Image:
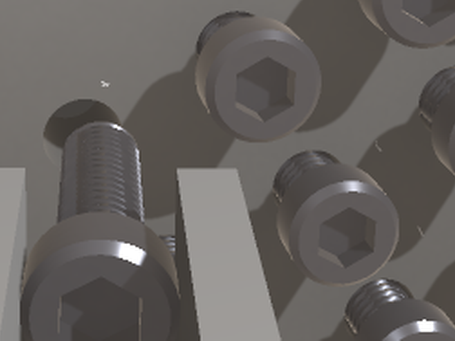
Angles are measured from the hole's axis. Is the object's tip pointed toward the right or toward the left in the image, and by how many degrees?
Toward the right, 8°
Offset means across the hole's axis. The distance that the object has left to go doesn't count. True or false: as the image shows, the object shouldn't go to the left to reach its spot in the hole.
False
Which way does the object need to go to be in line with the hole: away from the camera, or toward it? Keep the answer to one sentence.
It needs to go away from the camera.
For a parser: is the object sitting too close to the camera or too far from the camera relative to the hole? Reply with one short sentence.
It is too close to the camera.
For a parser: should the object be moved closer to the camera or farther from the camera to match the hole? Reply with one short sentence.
It should be moved farther from the camera.
